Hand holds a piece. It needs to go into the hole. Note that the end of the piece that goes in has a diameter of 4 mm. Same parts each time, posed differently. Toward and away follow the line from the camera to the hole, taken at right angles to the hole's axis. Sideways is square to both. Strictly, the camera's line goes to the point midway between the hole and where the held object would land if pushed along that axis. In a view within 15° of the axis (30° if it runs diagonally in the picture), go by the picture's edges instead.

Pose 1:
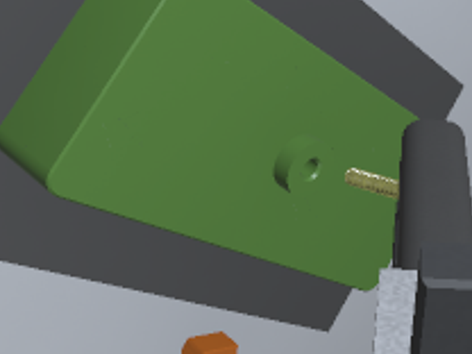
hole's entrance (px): (311, 169)
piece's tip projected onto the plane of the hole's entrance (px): (317, 157)

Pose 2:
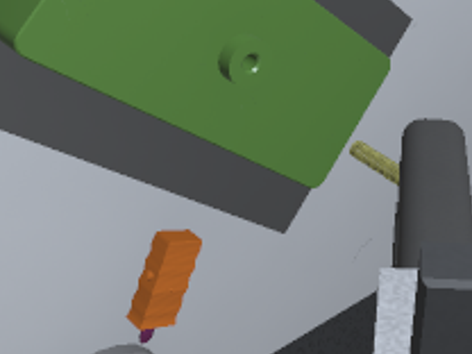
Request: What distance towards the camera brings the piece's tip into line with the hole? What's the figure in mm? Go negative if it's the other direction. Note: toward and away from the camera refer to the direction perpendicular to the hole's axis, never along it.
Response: -6
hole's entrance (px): (251, 63)
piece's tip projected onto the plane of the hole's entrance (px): (223, 71)

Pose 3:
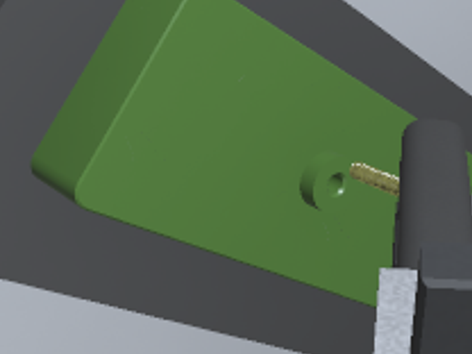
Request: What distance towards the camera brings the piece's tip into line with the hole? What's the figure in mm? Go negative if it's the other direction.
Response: -4
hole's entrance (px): (336, 184)
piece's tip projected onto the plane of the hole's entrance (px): (332, 160)

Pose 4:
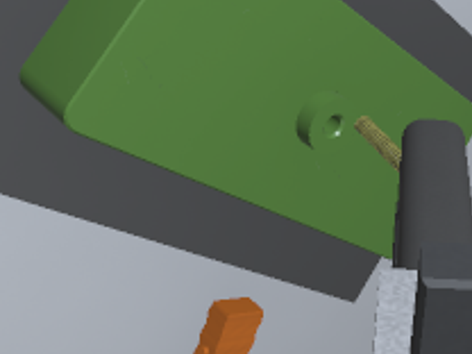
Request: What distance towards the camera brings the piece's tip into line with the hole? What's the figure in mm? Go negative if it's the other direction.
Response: -2
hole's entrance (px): (334, 126)
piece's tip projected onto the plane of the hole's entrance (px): (337, 108)

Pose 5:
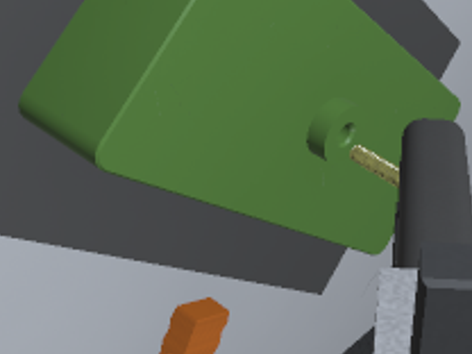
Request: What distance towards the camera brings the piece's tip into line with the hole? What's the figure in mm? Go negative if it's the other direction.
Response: 7
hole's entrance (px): (346, 135)
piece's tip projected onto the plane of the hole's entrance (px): (354, 151)

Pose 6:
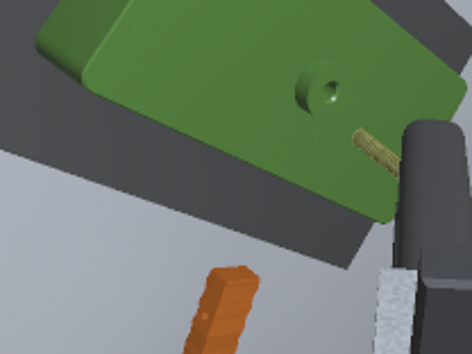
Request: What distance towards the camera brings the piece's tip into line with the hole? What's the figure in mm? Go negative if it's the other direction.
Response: -5
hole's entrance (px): (330, 92)
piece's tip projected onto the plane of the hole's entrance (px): (306, 106)

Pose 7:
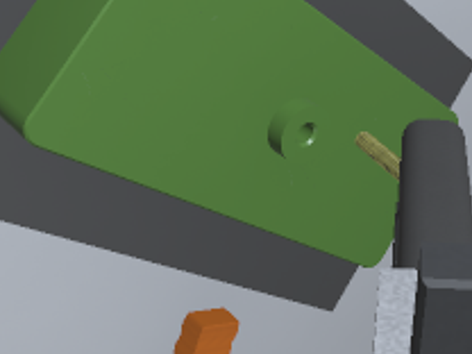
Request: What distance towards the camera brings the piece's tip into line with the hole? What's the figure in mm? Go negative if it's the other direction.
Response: 6
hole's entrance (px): (306, 134)
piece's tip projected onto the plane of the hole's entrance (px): (335, 123)

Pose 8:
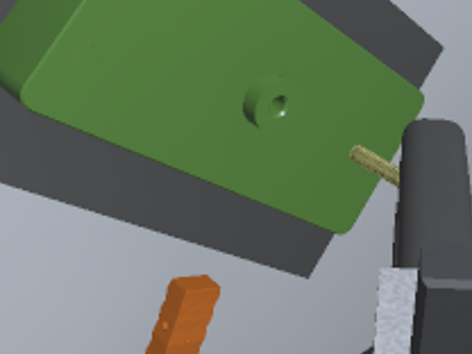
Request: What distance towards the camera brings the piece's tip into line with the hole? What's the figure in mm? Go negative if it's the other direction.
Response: 0
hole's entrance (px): (279, 106)
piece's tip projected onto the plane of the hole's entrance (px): (279, 106)
